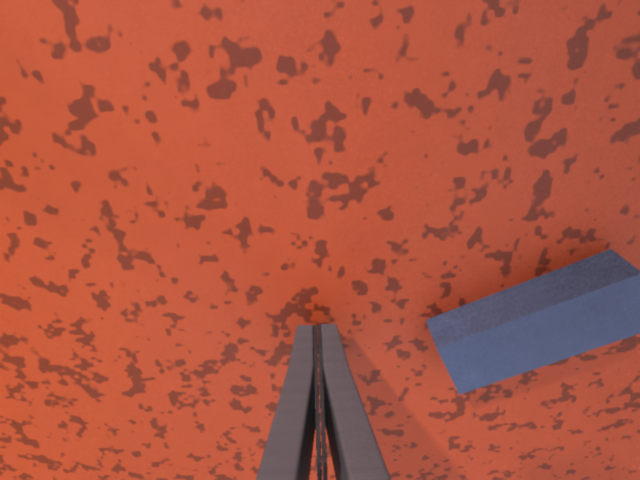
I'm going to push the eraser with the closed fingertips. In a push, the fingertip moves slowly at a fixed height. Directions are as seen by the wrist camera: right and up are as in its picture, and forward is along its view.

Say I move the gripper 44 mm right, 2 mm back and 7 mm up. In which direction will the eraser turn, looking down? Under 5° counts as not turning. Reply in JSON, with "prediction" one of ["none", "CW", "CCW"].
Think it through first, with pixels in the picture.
The push goes from (317, 352) to (463, 332).
In the picture, it goes mostly right.
The center of mass is at (531, 325).
The push's line passes through the center of mass.
Pushing right, through the center of mass, slides it with almost no turn.
Answer: {"prediction": "none"}

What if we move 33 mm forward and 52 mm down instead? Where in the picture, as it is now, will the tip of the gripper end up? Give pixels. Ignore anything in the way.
(318, 461)

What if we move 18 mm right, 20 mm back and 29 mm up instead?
(386, 263)
